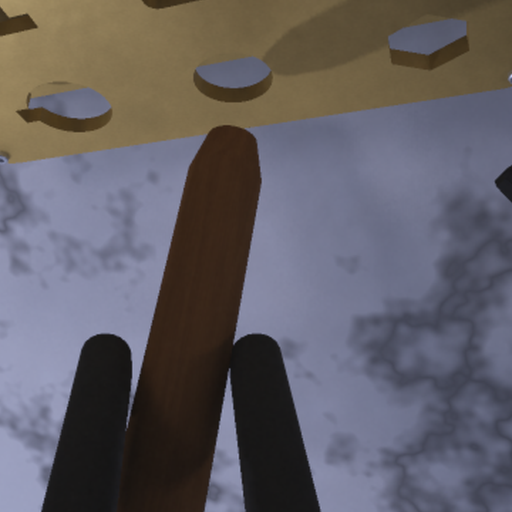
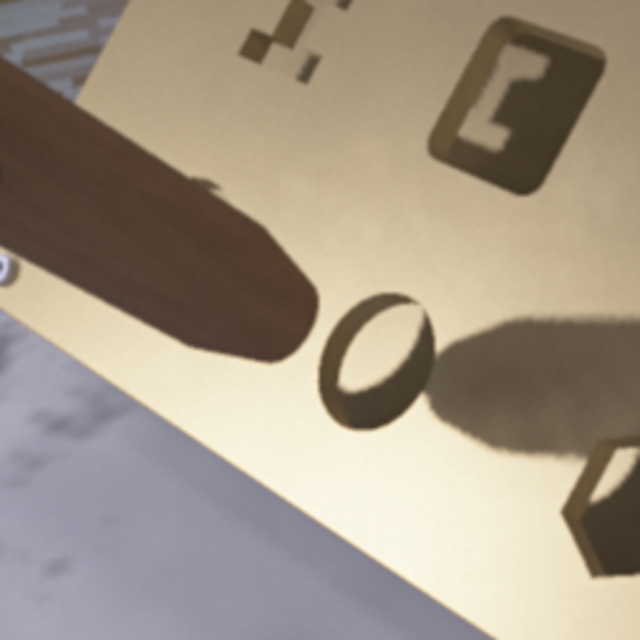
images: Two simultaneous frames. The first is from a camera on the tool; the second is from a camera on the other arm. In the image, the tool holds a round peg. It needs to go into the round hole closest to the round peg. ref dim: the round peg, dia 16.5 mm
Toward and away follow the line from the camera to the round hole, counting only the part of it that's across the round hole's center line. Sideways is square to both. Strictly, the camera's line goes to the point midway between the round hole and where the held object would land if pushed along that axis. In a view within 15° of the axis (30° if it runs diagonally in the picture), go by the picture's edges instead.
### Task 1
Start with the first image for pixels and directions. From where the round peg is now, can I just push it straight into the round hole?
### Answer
No. Swing the round peg's rear end 8° right, pivoting on its tip. Then guide it straight in.
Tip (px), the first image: (232, 139)
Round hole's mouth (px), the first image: (232, 79)
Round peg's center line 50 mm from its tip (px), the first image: (188, 352)
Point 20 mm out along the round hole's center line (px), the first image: (230, 149)
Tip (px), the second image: (284, 320)
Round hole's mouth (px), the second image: (375, 361)
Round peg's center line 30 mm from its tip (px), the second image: (76, 198)
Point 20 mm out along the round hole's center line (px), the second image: (270, 308)
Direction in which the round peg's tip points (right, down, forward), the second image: [0.54, 0.35, 0.77]
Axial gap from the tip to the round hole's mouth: 17 mm
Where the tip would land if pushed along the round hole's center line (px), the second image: (373, 365)
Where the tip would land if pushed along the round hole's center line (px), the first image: (233, 80)
